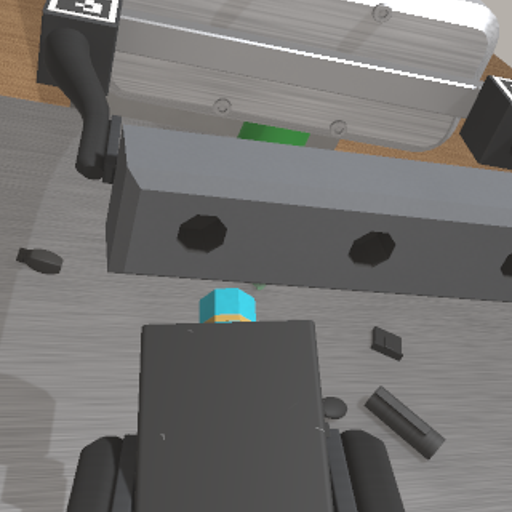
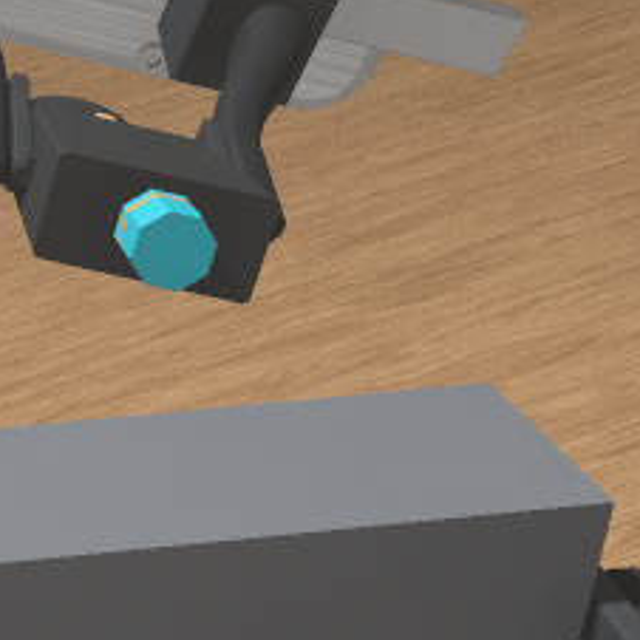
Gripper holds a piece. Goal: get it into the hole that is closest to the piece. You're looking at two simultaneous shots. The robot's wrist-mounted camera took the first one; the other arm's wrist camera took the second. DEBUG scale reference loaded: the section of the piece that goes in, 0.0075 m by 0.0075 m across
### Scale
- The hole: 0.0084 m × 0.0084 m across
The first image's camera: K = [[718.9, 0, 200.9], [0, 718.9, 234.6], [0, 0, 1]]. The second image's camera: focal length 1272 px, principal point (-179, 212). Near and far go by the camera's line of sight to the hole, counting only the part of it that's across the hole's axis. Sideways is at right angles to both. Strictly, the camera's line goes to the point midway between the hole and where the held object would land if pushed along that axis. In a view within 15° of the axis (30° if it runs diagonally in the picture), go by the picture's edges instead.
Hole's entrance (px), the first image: (201, 234)
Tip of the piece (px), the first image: (227, 304)
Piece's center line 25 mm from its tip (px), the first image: (232, 478)
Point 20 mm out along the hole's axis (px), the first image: (219, 317)
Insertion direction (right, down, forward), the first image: [-0.14, -0.62, 0.77]
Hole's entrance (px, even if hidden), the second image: (259, 503)
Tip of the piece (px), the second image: (173, 251)
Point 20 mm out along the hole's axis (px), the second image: (169, 364)
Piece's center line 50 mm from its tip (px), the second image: (80, 131)
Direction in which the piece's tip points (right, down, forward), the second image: [-0.03, 0.28, -0.96]
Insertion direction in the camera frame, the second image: [0.09, 0.41, -0.91]
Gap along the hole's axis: 25.9 mm
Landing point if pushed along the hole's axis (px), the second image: (295, 409)
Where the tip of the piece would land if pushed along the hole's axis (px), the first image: (201, 195)

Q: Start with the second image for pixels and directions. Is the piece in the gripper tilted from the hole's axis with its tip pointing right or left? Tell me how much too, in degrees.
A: 0°

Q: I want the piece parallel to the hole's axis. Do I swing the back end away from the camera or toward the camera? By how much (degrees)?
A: Toward, 11°

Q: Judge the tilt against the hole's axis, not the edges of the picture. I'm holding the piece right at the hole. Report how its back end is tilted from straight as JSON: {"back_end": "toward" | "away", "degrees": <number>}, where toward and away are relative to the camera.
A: {"back_end": "away", "degrees": 11}

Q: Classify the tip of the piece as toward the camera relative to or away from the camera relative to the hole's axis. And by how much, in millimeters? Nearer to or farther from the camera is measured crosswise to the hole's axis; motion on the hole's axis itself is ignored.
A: Toward, 5.8 mm

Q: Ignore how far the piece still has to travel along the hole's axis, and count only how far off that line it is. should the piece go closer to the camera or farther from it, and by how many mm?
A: farther from the camera, 5.8 mm
